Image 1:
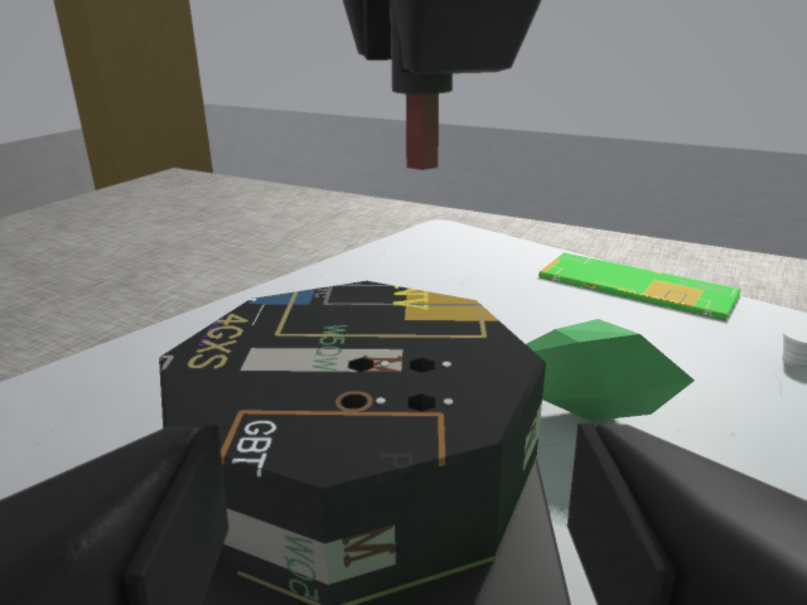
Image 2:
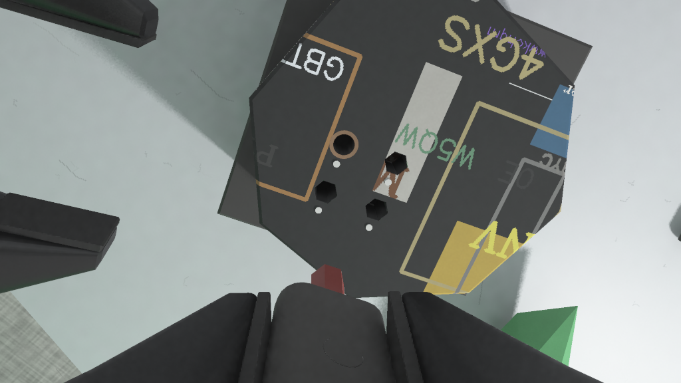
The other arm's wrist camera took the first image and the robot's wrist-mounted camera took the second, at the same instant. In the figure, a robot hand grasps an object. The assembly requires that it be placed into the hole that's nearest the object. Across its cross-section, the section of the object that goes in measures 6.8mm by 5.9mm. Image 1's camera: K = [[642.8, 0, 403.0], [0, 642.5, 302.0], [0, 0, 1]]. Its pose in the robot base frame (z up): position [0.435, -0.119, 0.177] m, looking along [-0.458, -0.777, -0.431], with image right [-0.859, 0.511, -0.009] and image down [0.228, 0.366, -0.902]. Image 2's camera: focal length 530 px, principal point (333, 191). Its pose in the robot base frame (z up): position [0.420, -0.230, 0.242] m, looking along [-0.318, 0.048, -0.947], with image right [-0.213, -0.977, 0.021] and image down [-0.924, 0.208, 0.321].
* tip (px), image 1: (422, 165)
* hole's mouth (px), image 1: (421, 402)
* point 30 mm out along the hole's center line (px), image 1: (421, 279)
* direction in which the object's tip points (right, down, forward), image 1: [0.01, 0.90, 0.43]
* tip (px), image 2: (327, 278)
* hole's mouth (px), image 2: (325, 191)
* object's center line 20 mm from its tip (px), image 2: (329, 337)
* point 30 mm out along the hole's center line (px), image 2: (326, 232)
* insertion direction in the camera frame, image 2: [-0.02, -0.32, 0.95]
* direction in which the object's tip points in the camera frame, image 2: [-0.02, -0.32, 0.95]
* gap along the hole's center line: 53.3 mm
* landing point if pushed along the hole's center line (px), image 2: (325, 192)
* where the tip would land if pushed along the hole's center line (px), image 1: (421, 402)
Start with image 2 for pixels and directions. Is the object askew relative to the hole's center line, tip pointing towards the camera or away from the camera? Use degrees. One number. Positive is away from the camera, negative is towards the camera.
0
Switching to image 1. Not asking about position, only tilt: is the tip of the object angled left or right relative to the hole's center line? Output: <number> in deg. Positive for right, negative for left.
0
